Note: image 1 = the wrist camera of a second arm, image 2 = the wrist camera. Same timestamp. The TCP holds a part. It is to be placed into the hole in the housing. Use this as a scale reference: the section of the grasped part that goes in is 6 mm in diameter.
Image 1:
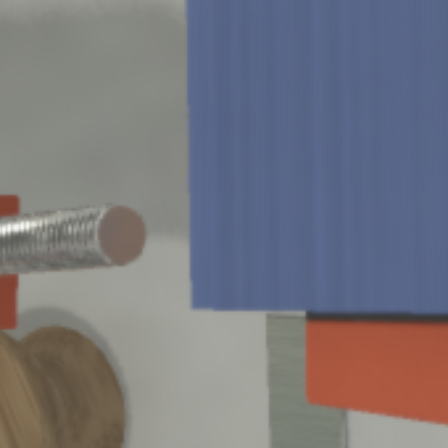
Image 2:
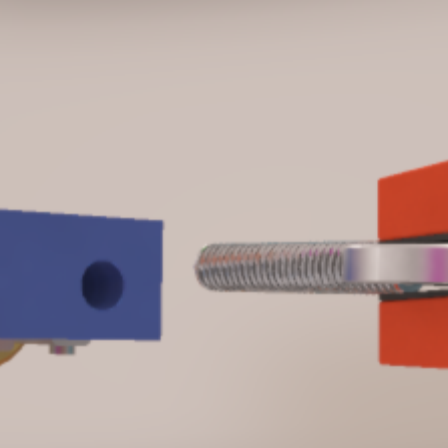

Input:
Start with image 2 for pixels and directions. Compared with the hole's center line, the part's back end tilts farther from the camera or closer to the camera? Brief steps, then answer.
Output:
If it were straight, the part would be seen about 36° from end-on
It's seen about 38° from end-on
Its back end leans 38 - 36 = 2° farther from the camera, so its leading end points closer to the camera
So: farther

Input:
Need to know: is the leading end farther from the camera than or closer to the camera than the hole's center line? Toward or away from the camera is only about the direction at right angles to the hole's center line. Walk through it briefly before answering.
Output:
Image 2: leading end at [212, 267], hole at [103, 285]
Image 1: leading end at [122, 234], hole at [274, 199]
Let g be the gap along the axis, d the offset away from image 2's camera, and s the offset downward in image 2
s ≈ -2.0 mm
In image 2 it looks 13.2 mm out along the axis: 0.54 g + 0.84 d + 0.01 s = 13.2
In image 1 it looks 2.5 mm across the axis (down is positive): 0.99 d + 0.11 s = 2.5
Solving: g = 20.2 mm, d = 2.7 mm
So: farther
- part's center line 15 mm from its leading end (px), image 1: [39, 242]
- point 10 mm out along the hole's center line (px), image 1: [205, 202]
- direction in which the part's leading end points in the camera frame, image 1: [0.58, -0.06, -0.81]
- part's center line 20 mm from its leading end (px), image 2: [321, 267]
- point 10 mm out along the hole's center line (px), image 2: [146, 284]
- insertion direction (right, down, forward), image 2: [-0.63, -0.04, 0.78]
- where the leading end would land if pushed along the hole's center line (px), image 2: [120, 270]
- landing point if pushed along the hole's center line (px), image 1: [255, 229]
